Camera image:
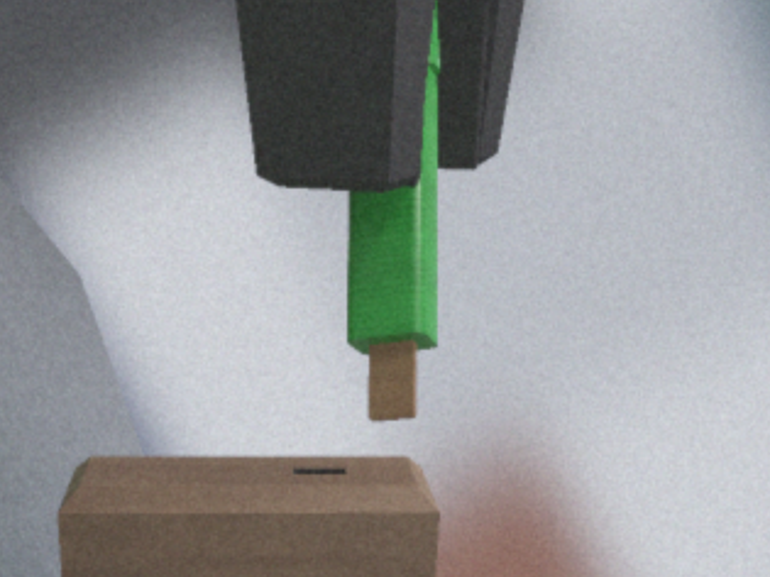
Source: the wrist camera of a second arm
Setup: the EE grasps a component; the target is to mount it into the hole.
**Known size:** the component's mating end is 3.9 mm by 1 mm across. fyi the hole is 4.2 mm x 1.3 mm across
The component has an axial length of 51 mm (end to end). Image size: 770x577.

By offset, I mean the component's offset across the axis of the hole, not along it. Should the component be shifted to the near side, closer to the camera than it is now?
Yes
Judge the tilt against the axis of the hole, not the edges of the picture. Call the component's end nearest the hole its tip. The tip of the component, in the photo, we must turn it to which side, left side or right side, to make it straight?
left
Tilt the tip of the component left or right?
Left
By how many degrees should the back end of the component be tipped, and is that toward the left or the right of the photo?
1.7°, toward the right.
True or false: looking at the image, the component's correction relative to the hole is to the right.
False
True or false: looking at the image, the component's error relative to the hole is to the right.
True
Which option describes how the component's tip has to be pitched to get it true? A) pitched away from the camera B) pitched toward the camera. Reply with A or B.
A
